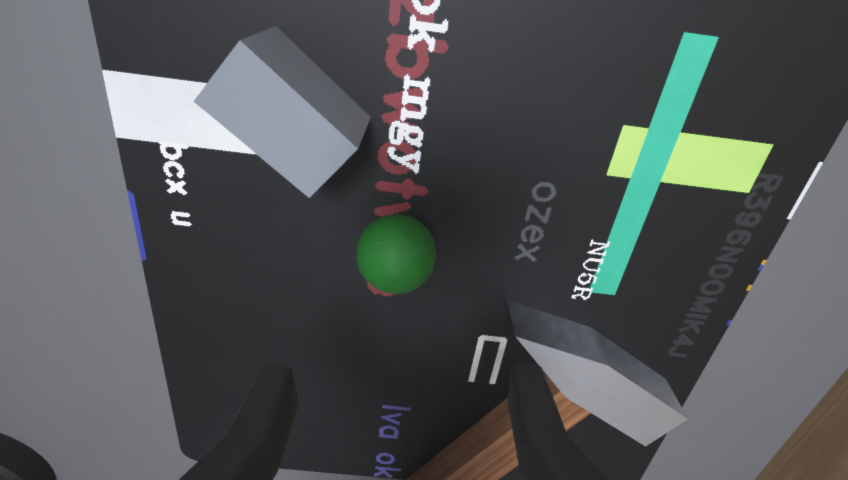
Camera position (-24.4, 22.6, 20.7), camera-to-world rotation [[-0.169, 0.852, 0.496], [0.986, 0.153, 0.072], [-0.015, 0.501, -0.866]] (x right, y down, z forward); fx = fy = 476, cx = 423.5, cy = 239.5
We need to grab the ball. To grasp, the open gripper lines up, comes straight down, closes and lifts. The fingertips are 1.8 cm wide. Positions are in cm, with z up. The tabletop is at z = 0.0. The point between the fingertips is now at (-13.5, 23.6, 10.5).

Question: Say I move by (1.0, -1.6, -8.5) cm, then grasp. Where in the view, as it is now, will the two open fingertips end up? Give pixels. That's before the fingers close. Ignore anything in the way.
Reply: (306, 256) and (444, 255)

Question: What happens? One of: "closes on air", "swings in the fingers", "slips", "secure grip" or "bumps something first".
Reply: secure grip

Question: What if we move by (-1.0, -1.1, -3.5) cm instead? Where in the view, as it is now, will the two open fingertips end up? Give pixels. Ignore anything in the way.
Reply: (290, 287) and (472, 287)

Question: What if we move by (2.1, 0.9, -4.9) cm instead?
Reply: (345, 335) and (501, 334)
